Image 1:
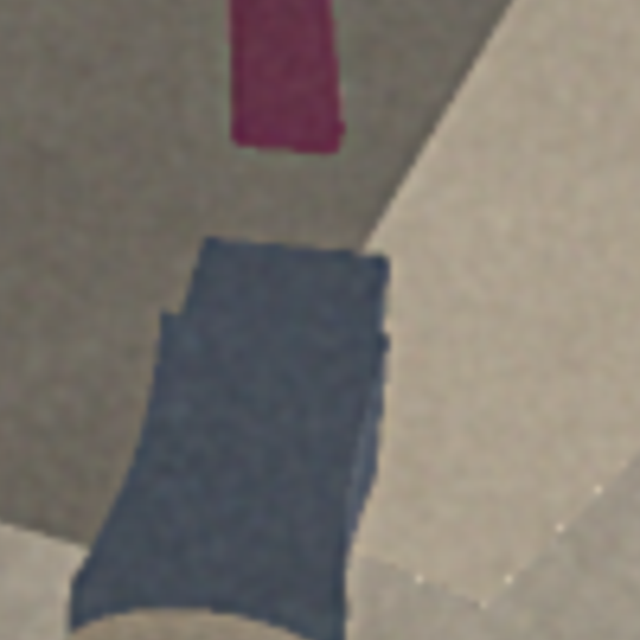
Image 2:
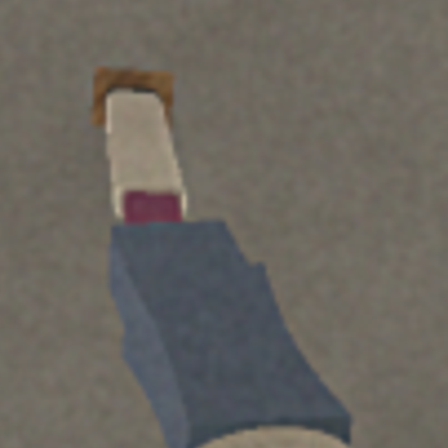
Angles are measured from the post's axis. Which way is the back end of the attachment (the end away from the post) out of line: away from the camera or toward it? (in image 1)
Toward it
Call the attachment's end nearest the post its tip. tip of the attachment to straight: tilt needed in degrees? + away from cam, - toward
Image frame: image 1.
-9.6°
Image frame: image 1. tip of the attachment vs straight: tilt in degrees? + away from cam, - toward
+9.6°
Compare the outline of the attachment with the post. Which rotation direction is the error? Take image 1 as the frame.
Counterclockwise
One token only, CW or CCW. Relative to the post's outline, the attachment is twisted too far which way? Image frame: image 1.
CCW
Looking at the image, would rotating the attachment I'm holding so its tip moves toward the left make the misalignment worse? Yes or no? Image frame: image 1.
No
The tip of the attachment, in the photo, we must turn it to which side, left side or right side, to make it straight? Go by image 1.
left
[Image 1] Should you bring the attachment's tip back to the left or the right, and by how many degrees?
The left, 7.0°
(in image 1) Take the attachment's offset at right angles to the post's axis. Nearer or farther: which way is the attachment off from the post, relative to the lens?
Farther
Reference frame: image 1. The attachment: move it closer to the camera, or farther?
Closer
